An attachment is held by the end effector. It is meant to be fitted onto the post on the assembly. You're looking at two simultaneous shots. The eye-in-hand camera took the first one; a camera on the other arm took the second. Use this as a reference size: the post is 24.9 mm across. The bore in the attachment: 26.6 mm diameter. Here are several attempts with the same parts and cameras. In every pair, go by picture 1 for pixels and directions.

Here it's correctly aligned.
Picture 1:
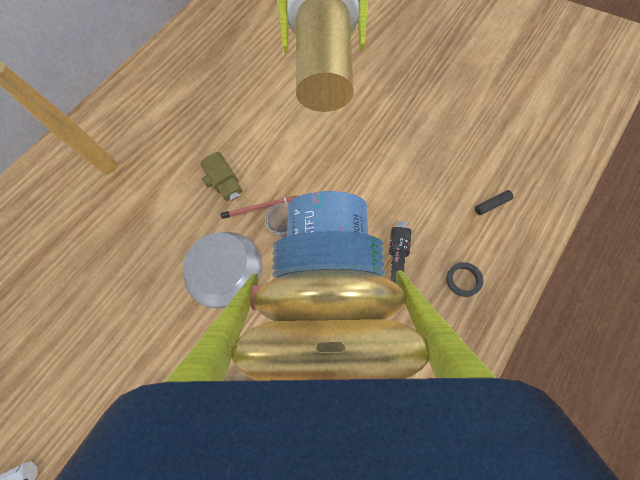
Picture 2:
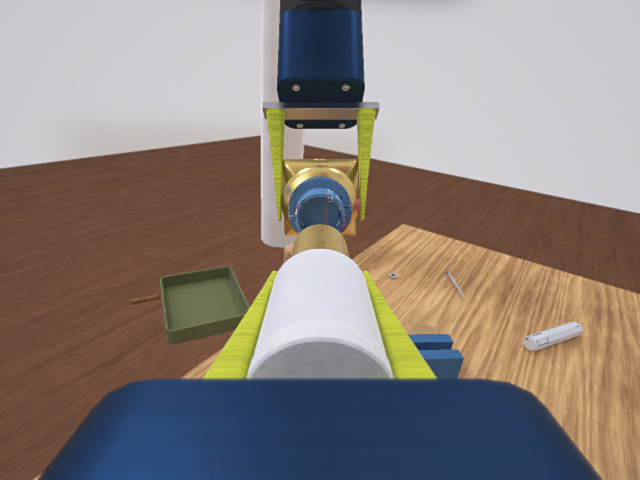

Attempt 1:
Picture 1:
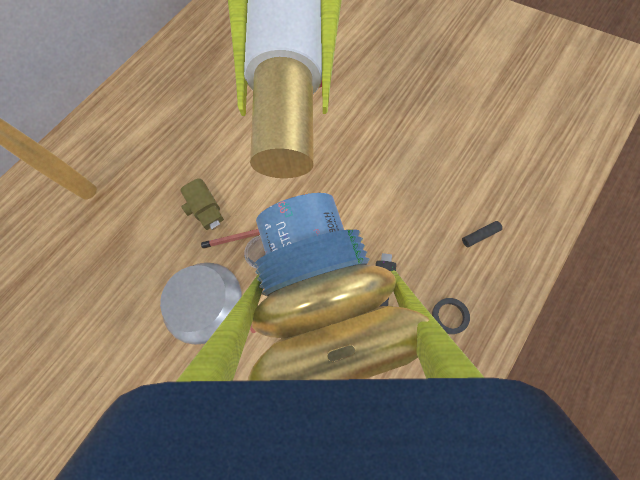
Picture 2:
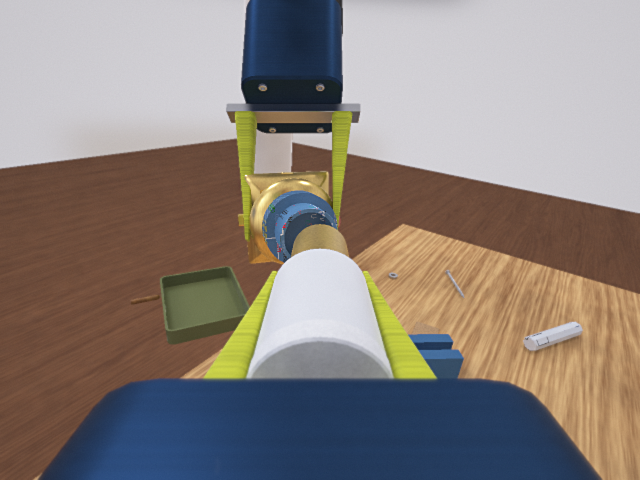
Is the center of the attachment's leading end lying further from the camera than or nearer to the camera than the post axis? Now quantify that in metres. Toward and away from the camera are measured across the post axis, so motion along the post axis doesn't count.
0.0001 m further
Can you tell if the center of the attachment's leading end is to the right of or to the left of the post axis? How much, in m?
0.0052 m right
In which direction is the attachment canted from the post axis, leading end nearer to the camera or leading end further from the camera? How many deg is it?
2.1 degrees nearer
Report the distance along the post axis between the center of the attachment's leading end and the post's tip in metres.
0.0189 m

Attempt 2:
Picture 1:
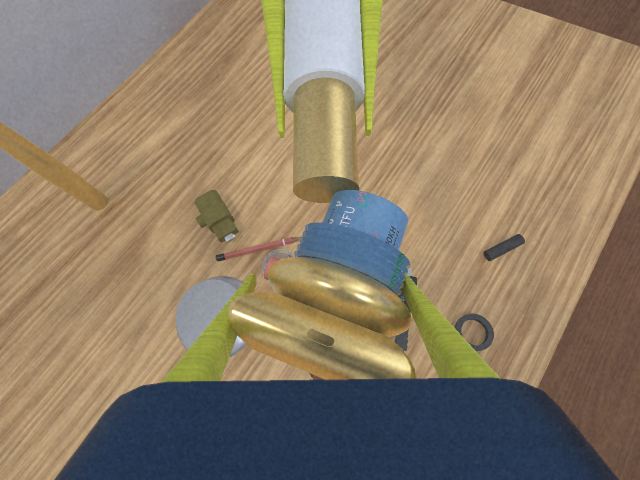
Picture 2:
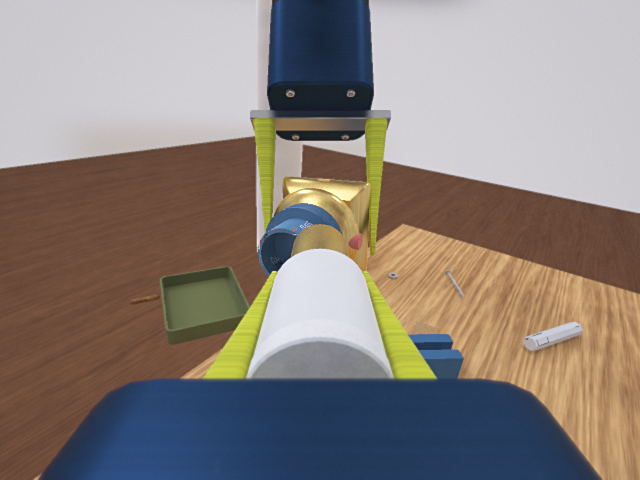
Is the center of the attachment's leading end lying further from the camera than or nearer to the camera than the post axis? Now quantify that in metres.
0.0078 m further
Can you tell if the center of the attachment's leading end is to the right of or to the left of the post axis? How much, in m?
0.0163 m right
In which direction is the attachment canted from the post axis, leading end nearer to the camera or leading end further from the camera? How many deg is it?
2.7 degrees further
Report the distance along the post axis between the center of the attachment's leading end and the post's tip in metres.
0.0058 m

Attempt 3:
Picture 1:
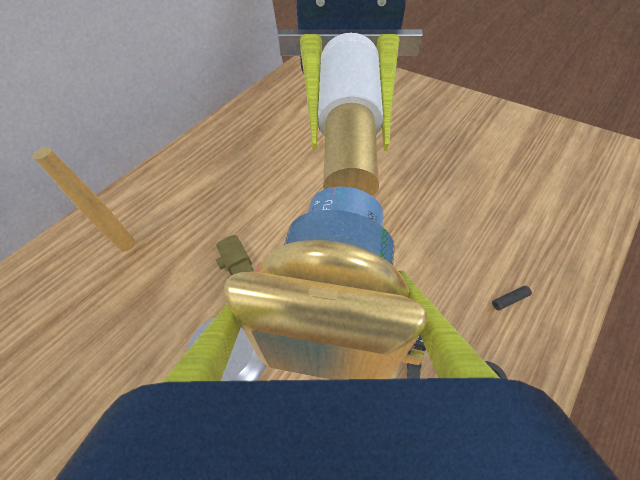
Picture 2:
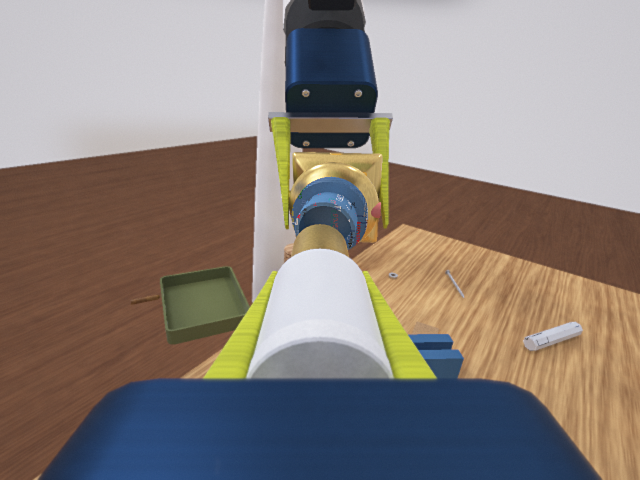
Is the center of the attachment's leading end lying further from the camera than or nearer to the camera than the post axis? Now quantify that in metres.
0.0039 m nearer
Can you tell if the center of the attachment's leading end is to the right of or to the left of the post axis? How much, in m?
0.0022 m left
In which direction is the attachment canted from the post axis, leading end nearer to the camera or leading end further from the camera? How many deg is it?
5.4 degrees further
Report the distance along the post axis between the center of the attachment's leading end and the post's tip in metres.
0.0163 m
